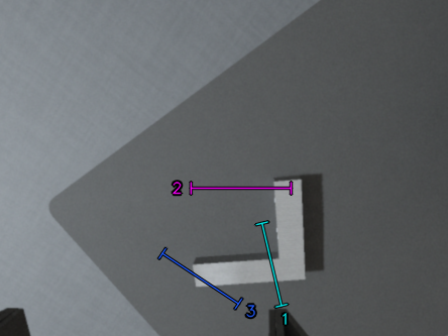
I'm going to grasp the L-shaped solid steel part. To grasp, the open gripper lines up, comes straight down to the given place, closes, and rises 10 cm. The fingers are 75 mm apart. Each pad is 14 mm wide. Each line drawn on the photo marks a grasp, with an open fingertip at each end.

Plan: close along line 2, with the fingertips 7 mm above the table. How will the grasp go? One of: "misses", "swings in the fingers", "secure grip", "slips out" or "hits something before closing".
hits something before closing
